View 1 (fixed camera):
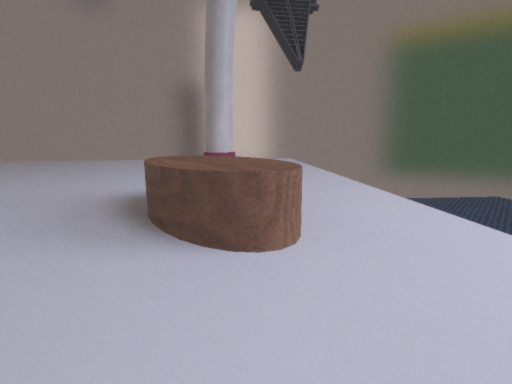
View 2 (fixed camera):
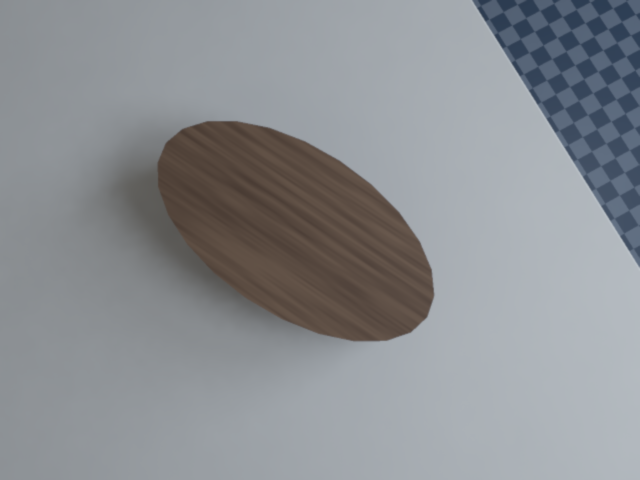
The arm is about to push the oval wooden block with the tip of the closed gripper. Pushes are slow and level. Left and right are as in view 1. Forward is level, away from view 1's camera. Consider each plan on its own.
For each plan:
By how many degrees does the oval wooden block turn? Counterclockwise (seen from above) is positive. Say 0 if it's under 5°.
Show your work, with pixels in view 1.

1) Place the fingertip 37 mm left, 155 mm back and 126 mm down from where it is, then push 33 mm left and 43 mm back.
Center of mass: [213, 187]
Path: [279, 180] to [236, 189]
Looking along the push, its line passes 18 mm left of the center of mass.
Pushing on the left turns it clockwise.
Answer: -14

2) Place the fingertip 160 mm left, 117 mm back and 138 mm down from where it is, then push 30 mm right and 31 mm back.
Center of mass: [213, 187]
Path: [149, 188] to [171, 193]
Looking along the push, its line passes 1 mm right of the center of mass.
That leaves almost no lever to turn it.
Answer: 0

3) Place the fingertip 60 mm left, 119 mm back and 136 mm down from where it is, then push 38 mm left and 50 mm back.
Center of mass: [213, 187]
Path: [252, 185] to [203, 195]
Looking along the push, its line passes 22 mm right of the center of mass.
Pushing on the right turns it counterclockwise.
Answer: 18
